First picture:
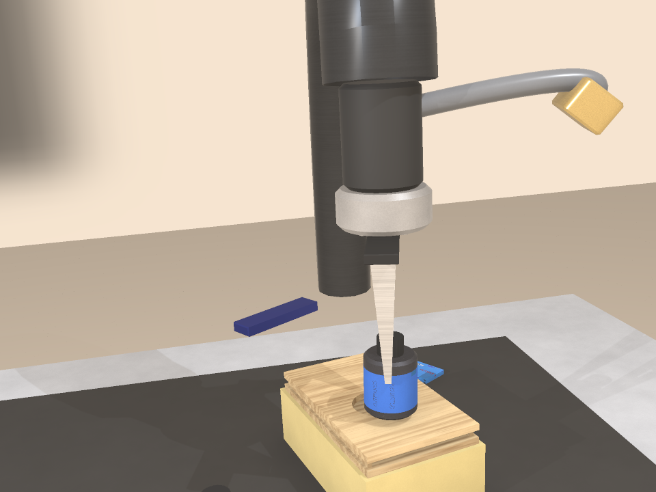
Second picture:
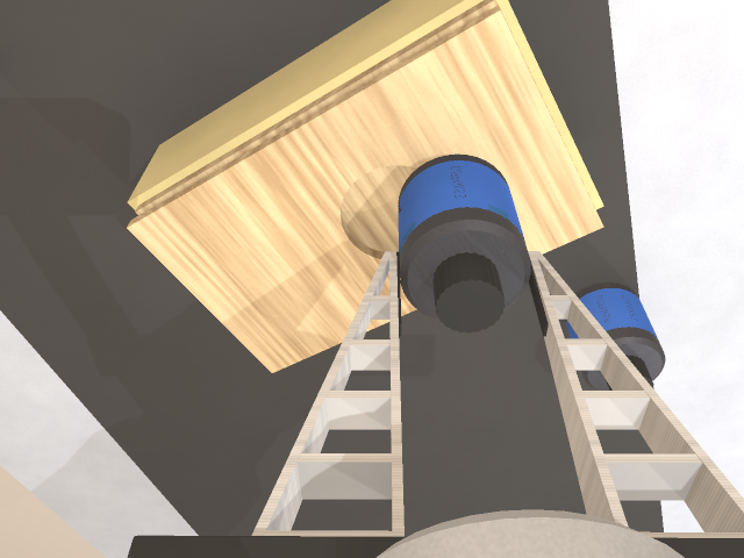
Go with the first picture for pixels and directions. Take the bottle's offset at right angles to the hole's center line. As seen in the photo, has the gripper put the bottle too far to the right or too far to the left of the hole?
It has put it too far to the right.
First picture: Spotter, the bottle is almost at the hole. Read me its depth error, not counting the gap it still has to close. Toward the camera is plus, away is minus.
+18.5 mm
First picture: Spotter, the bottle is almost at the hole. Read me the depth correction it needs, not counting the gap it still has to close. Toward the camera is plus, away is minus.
-18.5 mm
